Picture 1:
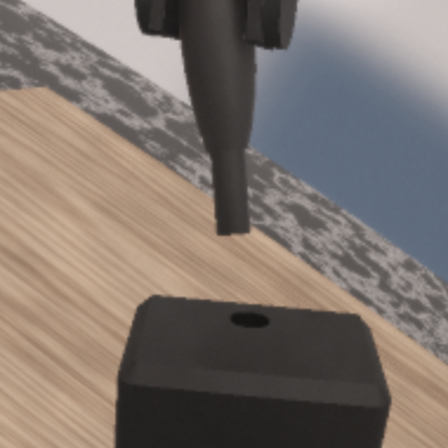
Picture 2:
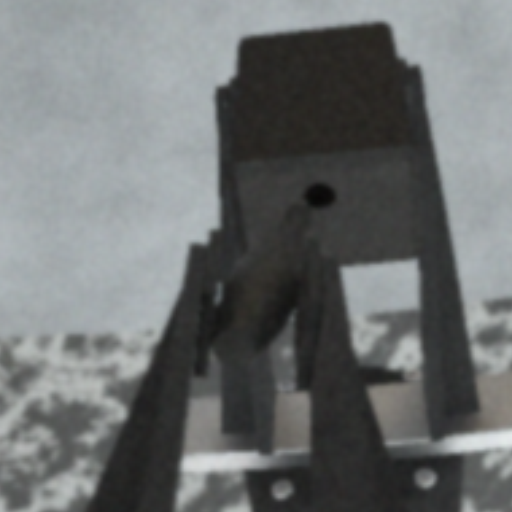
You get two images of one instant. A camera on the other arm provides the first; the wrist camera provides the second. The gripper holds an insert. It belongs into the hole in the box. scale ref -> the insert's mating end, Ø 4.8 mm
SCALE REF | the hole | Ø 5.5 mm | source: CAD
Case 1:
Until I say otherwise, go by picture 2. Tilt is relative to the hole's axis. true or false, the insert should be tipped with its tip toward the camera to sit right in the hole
true
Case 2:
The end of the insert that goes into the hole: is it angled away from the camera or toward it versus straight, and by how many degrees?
Away from the camera, 15°
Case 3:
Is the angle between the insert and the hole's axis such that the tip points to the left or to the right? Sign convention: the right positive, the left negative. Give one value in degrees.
11
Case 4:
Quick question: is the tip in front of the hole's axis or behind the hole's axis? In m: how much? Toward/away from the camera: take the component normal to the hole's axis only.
0.0038 m in front
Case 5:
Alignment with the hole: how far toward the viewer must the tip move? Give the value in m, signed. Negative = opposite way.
-0.0038
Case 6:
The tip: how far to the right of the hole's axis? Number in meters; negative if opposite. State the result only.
-0.0035
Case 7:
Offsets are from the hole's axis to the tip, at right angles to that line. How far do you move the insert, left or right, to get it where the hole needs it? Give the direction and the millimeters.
3.5 mm right
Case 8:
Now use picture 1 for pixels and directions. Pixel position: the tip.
(233, 234)
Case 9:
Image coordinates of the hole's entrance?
(249, 319)
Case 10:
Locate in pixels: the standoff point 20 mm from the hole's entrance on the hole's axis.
(264, 178)
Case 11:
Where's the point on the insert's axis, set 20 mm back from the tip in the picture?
(222, 89)
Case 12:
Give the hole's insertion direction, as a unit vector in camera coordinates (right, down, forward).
[-0.06, 0.92, 0.40]
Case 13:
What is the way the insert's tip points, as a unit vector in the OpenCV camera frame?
[0.08, 0.99, 0.13]
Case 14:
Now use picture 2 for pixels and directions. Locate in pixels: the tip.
(299, 216)
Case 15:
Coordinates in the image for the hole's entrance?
(319, 196)
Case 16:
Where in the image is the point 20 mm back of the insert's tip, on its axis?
(275, 267)
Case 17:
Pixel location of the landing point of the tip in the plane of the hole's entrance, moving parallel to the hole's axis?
(299, 180)
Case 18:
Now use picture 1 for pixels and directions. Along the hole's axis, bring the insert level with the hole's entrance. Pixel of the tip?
(226, 305)
